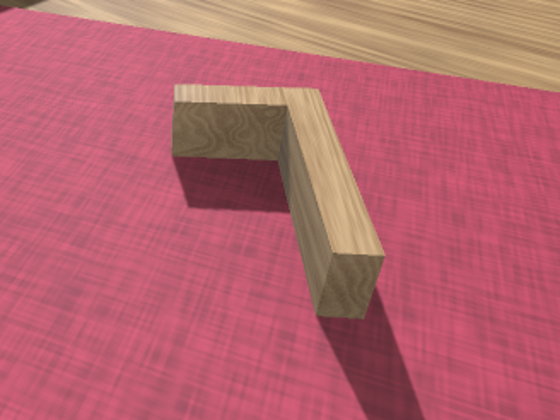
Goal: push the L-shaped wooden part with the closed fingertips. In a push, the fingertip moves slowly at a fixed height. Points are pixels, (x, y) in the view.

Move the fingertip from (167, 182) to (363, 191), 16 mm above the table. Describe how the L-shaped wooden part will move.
It slides, and turns counterclockwise by about 30° (seen from above).
